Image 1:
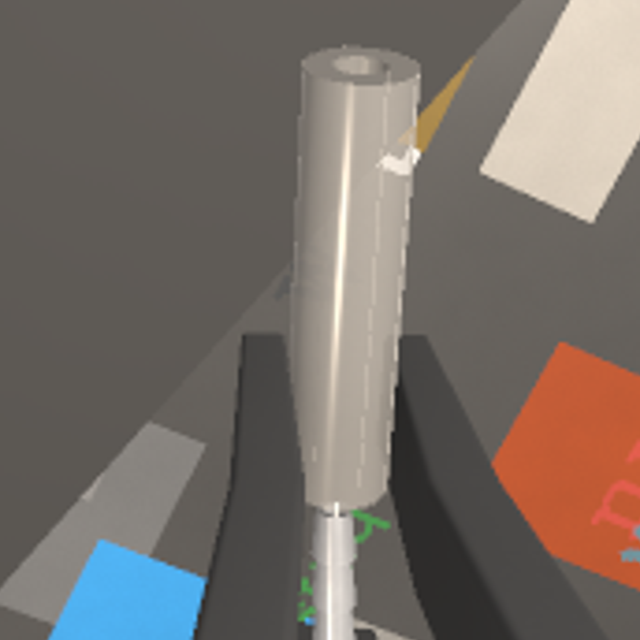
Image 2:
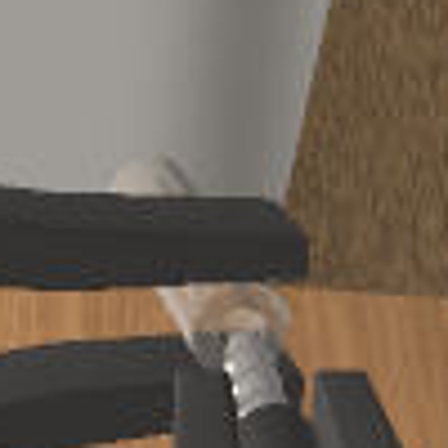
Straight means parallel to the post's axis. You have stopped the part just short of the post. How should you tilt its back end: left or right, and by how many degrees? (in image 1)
Left, 3°

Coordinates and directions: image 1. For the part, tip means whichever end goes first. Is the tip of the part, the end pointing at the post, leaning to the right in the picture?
No

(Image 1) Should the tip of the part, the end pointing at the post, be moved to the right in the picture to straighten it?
Yes

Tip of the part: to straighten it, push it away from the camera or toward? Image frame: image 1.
Toward
